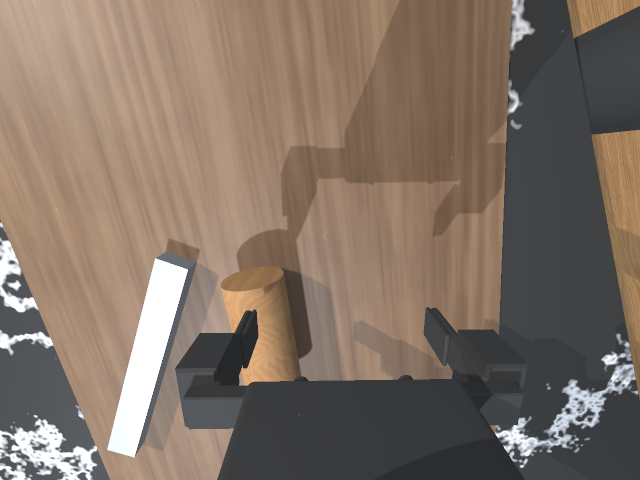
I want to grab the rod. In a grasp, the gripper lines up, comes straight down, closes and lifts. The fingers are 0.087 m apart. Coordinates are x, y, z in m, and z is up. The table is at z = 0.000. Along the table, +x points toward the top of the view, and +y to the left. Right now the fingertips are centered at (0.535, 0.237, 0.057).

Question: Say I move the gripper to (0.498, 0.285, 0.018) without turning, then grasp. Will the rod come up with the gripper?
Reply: Yes

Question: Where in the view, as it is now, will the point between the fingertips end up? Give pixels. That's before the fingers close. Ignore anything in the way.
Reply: (266, 339)
